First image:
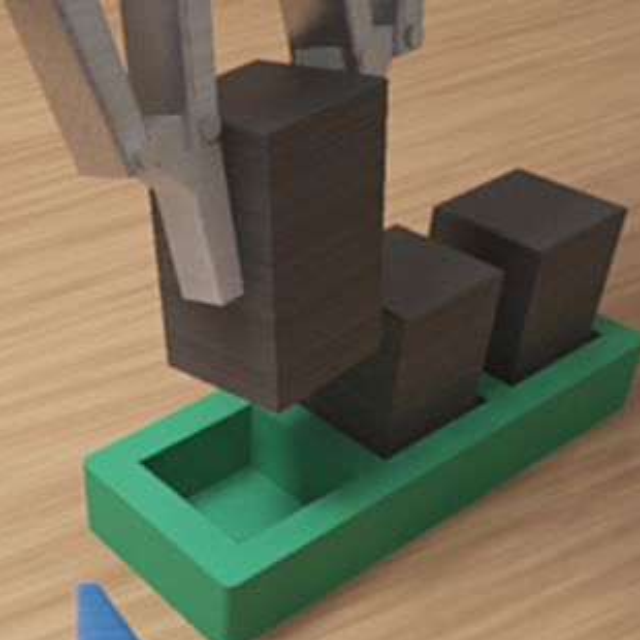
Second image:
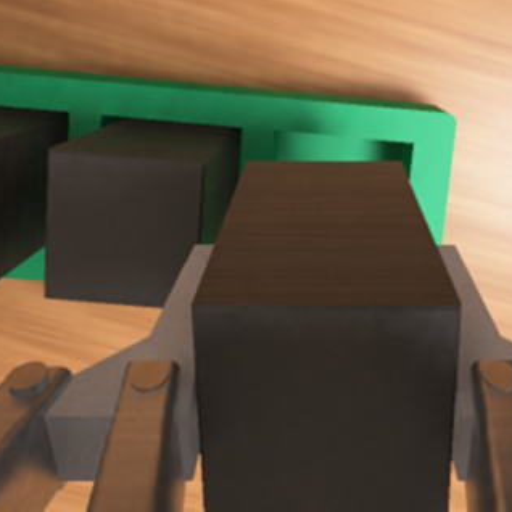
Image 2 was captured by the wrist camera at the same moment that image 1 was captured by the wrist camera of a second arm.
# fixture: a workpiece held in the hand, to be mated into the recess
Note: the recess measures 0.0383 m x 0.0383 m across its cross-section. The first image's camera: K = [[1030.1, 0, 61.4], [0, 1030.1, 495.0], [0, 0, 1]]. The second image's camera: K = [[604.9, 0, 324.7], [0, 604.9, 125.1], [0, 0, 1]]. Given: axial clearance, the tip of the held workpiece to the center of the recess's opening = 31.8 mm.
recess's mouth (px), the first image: (246, 468)
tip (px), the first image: (272, 359)
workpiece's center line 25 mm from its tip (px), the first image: (267, 257)
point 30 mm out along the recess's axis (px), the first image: (251, 368)
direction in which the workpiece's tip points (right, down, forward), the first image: [0.16, 0.79, 0.60]
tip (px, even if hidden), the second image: (323, 231)
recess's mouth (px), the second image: (337, 204)
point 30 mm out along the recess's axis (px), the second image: (340, 240)
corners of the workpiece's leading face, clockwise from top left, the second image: (249, 162), (397, 162), (393, 295), (254, 295)
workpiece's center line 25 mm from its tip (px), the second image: (324, 287)
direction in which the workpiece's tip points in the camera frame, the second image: [-0.01, -0.25, 0.97]
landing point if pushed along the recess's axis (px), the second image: (324, 195)
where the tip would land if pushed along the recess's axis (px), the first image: (264, 466)
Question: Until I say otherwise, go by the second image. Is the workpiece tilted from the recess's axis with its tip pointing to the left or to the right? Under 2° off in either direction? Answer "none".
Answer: none
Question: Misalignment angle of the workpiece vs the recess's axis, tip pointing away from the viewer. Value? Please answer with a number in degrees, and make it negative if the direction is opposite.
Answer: -6
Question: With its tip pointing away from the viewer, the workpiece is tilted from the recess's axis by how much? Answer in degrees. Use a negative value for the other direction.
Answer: -6
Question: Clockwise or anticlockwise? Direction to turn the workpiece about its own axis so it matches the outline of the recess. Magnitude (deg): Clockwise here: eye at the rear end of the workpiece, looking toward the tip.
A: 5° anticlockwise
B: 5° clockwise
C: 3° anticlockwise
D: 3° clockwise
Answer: B
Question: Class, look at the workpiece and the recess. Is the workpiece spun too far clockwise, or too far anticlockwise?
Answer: anticlockwise
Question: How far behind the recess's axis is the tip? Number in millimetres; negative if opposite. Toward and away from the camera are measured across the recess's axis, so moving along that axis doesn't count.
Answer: -3
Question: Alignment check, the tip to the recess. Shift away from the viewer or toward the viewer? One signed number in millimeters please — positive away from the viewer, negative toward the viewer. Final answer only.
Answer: 3
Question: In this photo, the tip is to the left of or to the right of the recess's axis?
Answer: left
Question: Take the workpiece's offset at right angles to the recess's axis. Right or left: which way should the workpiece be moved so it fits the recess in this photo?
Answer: right
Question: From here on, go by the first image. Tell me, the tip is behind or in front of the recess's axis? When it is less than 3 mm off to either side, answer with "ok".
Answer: ok
